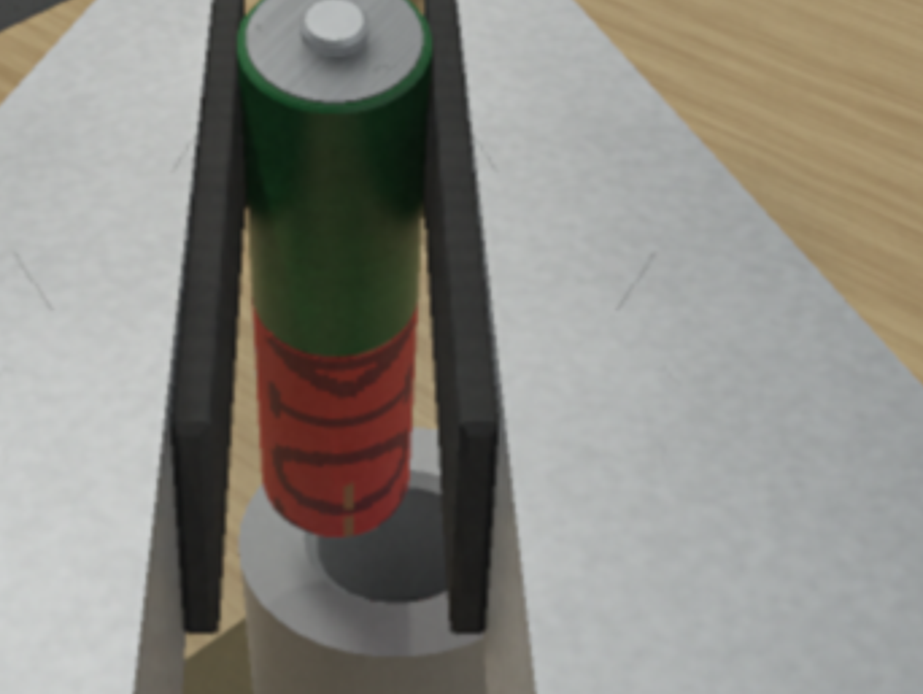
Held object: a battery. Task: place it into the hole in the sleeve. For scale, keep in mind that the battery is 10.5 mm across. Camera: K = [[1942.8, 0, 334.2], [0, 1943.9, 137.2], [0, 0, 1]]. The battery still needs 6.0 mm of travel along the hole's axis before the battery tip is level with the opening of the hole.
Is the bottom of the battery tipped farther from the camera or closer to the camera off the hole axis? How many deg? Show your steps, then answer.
Bottom at [335, 474]
30 mm back along its center line: [334, 203]
If it were straight, that would be at [313, 117]
The difference has a component of 72.3 px closer to the camera
At about 9.16 px/mm, that's 72.3 / 9.16 = 7.9 mm
Its tail end leans asin(7.9 / 30) = 15° that way, so its bottom points farther from the camera
Answer: 15 deg farther
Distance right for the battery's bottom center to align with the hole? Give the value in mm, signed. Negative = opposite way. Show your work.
Bottom at [335, 474], hole at [397, 534]
Gap along the axis ≈ 6.0 mm
Pushed straight in, it lands at [339, 536]
Its miss has a component of 58.0 px left
Scale that way ≈ 13.83 px/mm
Offset = 58.0 / 13.83 = 4.2 mm
Answer: 4.2
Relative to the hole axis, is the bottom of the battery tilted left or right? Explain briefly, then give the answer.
Bottom at [335, 474]
30 mm back along its center line: [334, 203]
If it were straight, that would be at [313, 117]
The difference has a component of 18.1 px right
At about 16.48 px/mm, that's 18.1 / 16.48 = 1.1 mm
Its tail end leans asin(1.1 / 30) = 2° that way, so its bottom points left
Answer: left
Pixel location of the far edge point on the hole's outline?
[393, 477]
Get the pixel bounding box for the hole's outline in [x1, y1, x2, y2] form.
[316, 478, 478, 594]
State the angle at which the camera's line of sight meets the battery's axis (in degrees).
32
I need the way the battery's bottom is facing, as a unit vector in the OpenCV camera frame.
[0.00, 0.66, 0.75]
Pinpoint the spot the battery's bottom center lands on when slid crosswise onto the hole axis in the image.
[395, 472]
